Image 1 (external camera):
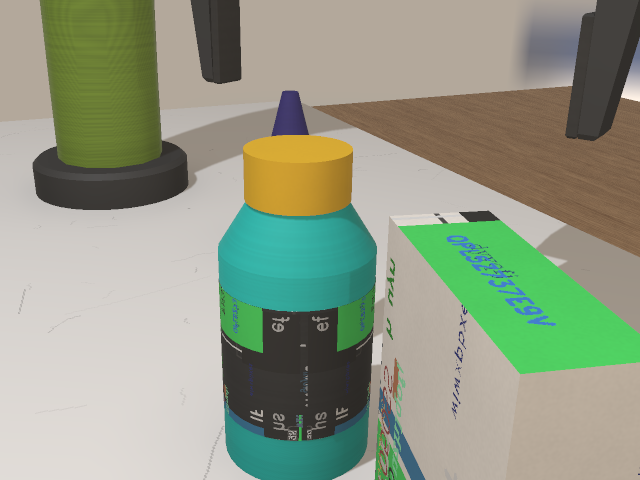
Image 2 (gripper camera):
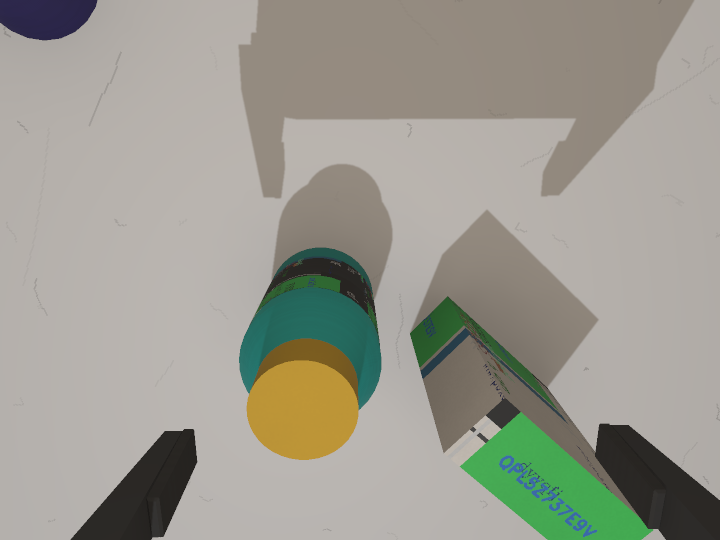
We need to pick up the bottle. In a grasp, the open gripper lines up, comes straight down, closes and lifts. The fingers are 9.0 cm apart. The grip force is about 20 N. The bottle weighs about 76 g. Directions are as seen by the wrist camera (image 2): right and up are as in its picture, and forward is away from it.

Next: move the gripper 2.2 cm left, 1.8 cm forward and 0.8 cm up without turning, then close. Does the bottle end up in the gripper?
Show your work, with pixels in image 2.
Open fingertips: (132, 389) and (479, 385)
Their height above the table: 8.3 cm
Way in: clear.
The fingers overlap it by 0.6 cm from their tips.
Width at the pads: 2.7 cm
Once gripped, the pads press on it head-on.
Weight: about 76 g
Center of mass: (315, 334), 0.3 cm horizontally from the middle of where it's gripped
The pads can hold that.
Answer: Yes
